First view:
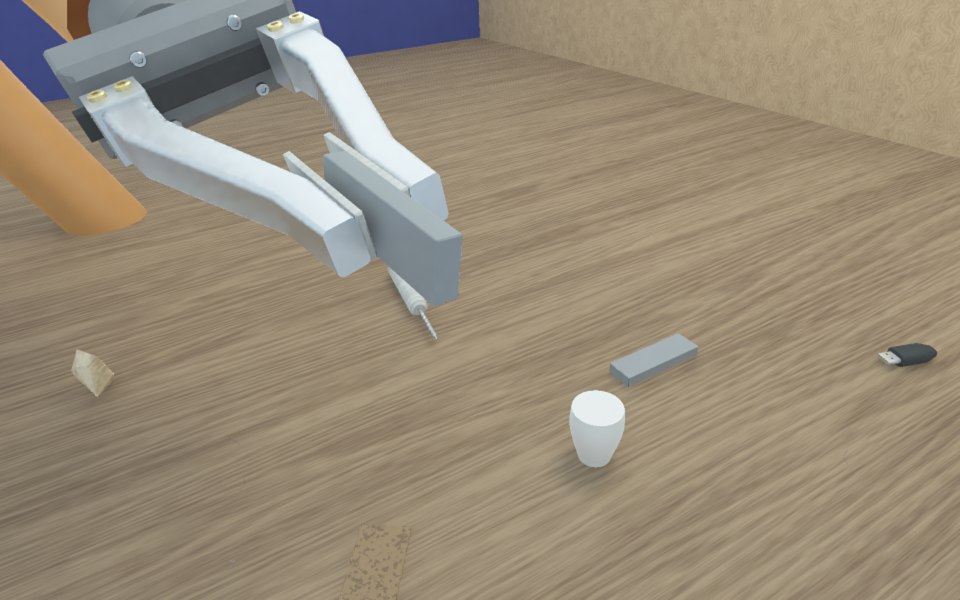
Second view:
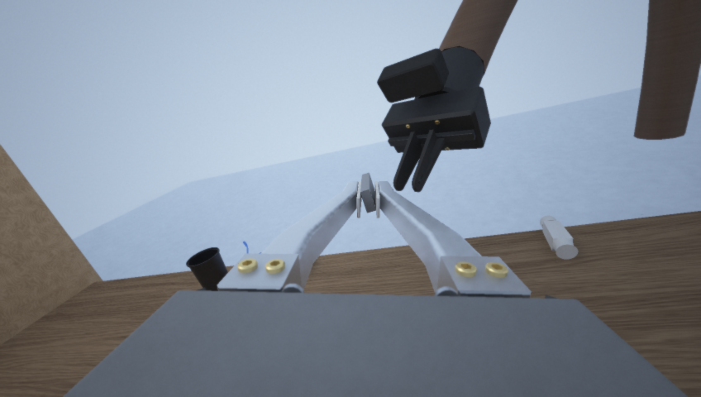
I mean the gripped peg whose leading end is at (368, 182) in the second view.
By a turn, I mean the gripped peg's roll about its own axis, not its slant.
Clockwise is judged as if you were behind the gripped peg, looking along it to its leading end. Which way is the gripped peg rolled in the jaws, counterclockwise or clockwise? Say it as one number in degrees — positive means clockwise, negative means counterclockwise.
-17
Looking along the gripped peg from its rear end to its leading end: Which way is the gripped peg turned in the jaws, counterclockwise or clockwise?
counterclockwise
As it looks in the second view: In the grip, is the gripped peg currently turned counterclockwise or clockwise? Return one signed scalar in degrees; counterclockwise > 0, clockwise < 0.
+17
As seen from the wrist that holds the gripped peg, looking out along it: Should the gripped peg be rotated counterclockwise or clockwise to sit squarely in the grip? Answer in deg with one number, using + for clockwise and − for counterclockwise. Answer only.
+17
